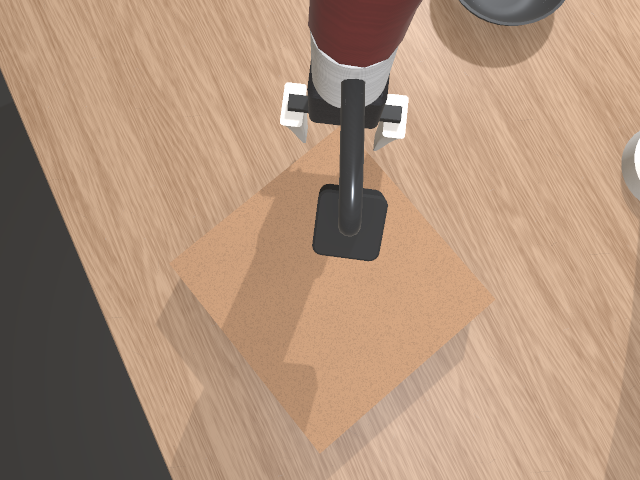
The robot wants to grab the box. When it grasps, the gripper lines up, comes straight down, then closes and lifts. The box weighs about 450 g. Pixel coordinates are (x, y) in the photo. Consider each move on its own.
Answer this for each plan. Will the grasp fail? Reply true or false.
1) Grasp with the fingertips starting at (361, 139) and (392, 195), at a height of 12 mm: true
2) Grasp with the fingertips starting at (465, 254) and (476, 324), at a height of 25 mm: true
